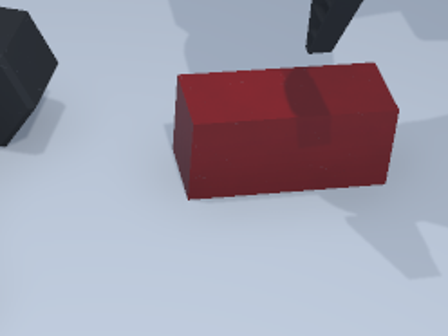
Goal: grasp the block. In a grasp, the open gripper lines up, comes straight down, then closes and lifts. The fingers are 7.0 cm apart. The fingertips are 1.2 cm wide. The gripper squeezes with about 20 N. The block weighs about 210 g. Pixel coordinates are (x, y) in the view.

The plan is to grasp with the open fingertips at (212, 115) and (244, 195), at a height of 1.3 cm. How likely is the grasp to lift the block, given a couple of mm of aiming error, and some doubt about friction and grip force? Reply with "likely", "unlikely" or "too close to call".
likely
